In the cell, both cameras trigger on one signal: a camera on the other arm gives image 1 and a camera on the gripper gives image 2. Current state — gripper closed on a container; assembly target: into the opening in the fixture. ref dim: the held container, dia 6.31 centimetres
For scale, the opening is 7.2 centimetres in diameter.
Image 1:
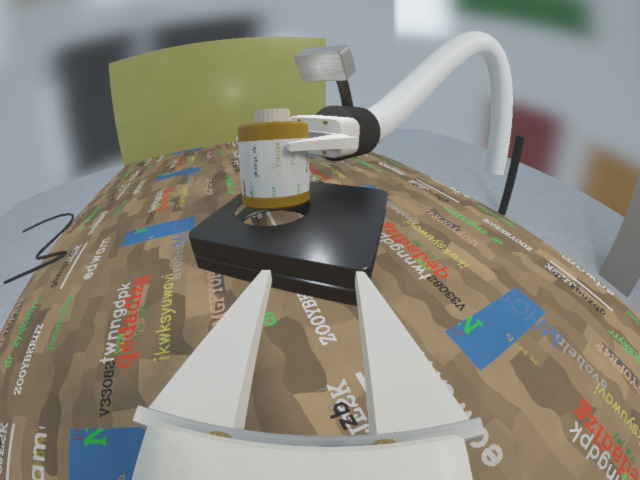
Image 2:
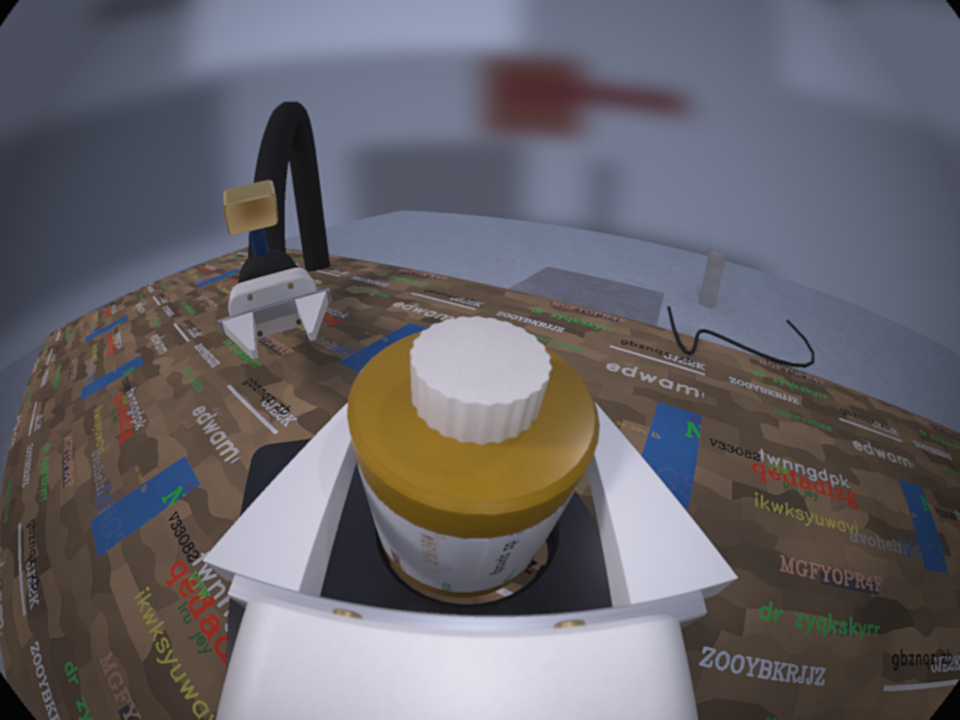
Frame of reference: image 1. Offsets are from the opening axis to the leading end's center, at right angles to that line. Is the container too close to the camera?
No.

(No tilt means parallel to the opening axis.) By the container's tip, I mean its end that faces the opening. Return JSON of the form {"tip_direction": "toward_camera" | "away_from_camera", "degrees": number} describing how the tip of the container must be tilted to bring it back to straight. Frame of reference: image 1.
{"tip_direction": "away_from_camera", "degrees": 9}

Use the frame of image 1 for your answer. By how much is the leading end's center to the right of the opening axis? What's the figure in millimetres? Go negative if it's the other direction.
4.4

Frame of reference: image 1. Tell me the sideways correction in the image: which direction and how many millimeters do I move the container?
Left, 4.4 mm

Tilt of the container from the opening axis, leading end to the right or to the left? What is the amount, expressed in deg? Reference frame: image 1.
left, 1°
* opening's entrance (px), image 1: [272, 206]
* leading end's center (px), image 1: [276, 200]
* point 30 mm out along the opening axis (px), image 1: [269, 176]
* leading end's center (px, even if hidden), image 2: [460, 523]
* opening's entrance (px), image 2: [467, 523]
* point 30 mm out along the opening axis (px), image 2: [465, 477]
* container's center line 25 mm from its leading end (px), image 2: [464, 492]
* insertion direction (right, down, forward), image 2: [-0.01, 0.87, 0.49]
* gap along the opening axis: 5.3 mm
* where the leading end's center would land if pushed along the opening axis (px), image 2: [460, 530]
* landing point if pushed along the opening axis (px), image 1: [276, 205]

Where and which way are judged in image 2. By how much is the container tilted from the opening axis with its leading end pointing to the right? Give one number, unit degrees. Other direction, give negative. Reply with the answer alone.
-5

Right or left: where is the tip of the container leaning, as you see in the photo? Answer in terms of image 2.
left
